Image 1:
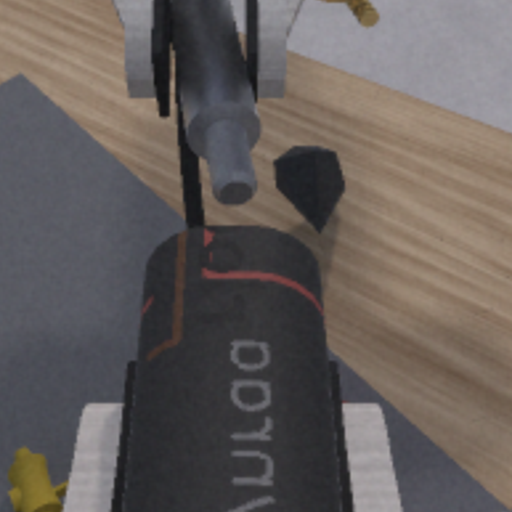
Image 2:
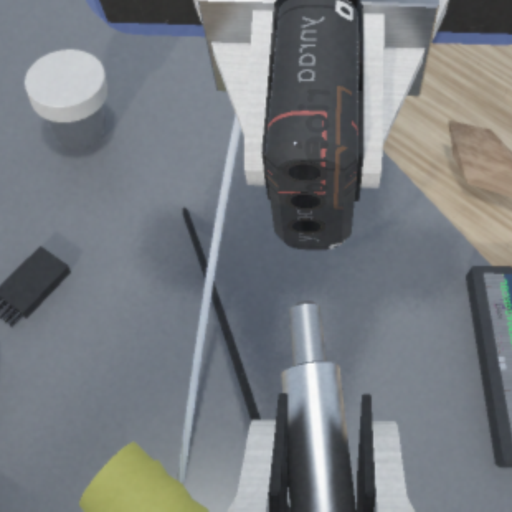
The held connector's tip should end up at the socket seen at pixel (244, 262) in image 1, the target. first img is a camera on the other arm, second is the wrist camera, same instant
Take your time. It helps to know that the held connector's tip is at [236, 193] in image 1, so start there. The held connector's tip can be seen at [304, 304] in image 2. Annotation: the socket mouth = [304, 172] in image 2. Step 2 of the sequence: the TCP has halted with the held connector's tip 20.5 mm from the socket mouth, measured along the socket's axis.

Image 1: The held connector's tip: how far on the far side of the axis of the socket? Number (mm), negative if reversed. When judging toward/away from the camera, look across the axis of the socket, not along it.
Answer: +10.3

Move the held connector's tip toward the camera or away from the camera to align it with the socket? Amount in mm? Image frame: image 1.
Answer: toward, 10.3 mm

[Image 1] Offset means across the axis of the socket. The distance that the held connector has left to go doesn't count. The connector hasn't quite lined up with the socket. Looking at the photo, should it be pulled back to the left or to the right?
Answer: It should be pulled back to the right.

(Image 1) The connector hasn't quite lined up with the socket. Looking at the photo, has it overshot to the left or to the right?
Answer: It has overshot to the left.

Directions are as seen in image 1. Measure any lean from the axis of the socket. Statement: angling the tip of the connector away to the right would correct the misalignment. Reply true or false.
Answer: false

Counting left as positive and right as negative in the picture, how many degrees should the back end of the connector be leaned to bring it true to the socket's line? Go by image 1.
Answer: -8°

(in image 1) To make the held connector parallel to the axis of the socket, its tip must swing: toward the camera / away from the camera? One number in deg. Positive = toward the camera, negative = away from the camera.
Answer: +1

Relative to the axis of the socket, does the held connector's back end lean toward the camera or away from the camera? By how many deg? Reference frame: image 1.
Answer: toward, 1 degree
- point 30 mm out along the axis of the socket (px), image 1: [242, 74]
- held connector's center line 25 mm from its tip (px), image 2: [319, 467]
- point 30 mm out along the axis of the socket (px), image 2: [295, 345]
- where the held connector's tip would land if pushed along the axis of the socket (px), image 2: [309, 198]
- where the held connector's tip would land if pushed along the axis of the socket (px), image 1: [236, 336]

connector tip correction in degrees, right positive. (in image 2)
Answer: 8

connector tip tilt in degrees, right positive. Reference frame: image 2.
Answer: -8
